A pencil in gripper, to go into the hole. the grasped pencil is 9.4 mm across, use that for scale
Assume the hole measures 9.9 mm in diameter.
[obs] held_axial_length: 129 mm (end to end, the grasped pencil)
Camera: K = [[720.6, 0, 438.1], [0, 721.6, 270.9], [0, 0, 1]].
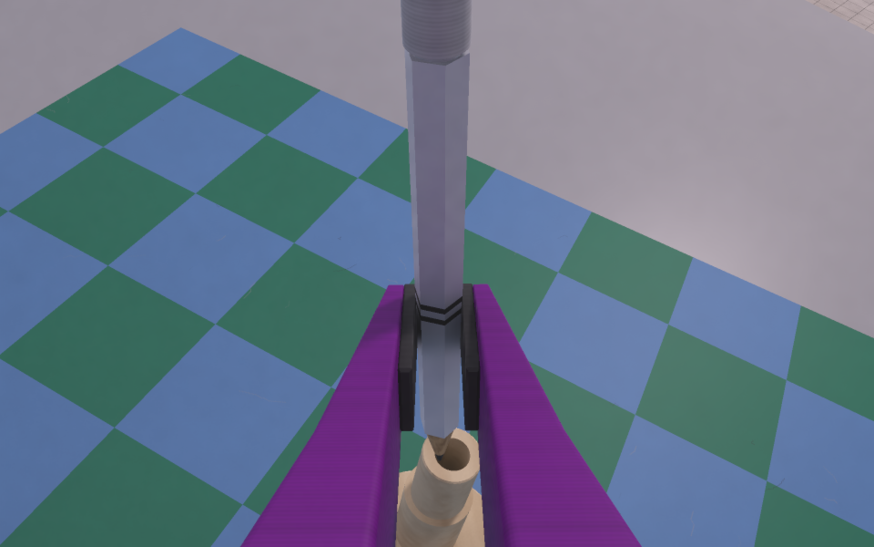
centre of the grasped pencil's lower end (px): (439, 459)
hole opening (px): (452, 454)
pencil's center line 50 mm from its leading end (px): (438, 340)
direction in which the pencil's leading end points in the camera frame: [0.00, 0.68, 0.73]
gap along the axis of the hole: 10.7 mm
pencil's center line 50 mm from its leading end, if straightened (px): (476, 345)
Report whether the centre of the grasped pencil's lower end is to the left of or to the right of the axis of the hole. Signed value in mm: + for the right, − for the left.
-2.8
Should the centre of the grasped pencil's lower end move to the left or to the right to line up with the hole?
right
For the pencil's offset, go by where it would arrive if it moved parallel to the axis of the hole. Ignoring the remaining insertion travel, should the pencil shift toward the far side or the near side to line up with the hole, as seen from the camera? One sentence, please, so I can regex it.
It should shift toward the far side.
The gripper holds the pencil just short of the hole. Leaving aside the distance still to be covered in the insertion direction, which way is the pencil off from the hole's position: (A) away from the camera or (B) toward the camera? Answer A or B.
B
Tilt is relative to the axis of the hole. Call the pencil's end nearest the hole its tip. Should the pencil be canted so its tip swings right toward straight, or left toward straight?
Left
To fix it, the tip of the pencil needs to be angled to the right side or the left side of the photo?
It needs to be angled to the left side.
